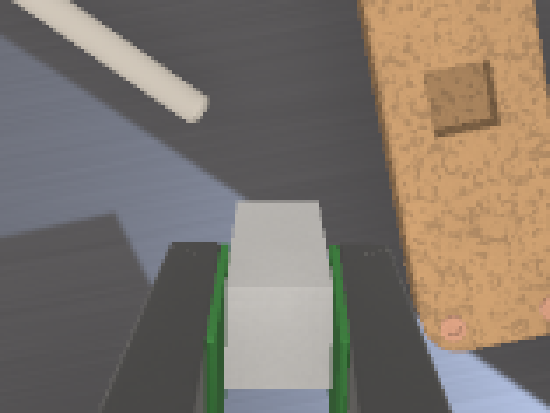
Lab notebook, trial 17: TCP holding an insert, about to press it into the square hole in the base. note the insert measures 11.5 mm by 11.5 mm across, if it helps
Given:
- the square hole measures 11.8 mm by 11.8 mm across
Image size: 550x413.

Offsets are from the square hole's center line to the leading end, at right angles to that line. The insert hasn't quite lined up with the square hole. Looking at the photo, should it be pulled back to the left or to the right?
It should be pulled back to the right.

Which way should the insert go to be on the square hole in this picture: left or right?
right

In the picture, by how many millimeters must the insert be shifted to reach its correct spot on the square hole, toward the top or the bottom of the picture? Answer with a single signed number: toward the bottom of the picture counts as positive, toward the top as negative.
-14.1 mm

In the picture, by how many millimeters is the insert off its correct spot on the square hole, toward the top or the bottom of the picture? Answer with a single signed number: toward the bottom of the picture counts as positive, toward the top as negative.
+14.1 mm

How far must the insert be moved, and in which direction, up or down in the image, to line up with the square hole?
14.1 mm up

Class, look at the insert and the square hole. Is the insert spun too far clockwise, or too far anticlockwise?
clockwise
